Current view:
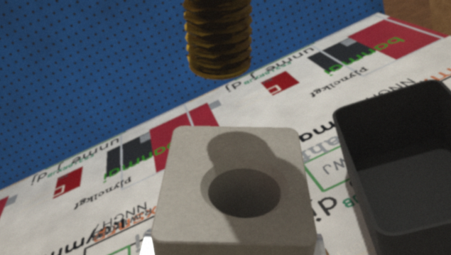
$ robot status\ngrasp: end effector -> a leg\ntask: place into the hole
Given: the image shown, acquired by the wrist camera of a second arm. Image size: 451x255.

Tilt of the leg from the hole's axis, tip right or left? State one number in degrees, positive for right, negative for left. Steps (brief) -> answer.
Tip at (219, 65)
10 mm back along its center line: (218, 26)
If it were straight, that would be at (219, 25)
The difference has a component of 1.1 px left
At about 4.27 px/mm, that's 1.1 / 4.27 = 0.3 mm
Its back end leans asin(0.3 / 10) = 2° that way, so its tip points right
So: 2

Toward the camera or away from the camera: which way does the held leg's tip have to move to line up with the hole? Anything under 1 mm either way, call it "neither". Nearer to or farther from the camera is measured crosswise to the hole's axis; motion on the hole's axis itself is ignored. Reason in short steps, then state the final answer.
Tip at (219, 65), hole at (244, 185)
Gap along the axis ≈ 17.7 mm
Pushed straight in, it lands at (220, 124)
Its miss has a component of 60.3 px away from the camera
Scale that way ≈ 2.39 px/mm
Offset = 60.3 / 2.39 = 25.2 mm
So: toward

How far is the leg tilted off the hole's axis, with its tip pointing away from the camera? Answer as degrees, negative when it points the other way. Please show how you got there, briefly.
If it were straight, the leg would be seen about 65° from end-on
It's seen about 62° from end-on
Its back end leans 65 - 62 = 3° toward the camera, so its tip points away from the camera
So: 3
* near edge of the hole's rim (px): (245, 212)
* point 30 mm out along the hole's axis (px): (249, 64)
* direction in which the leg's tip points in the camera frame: [0.02, 0.74, 0.67]
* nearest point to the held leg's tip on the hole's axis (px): (247, 120)
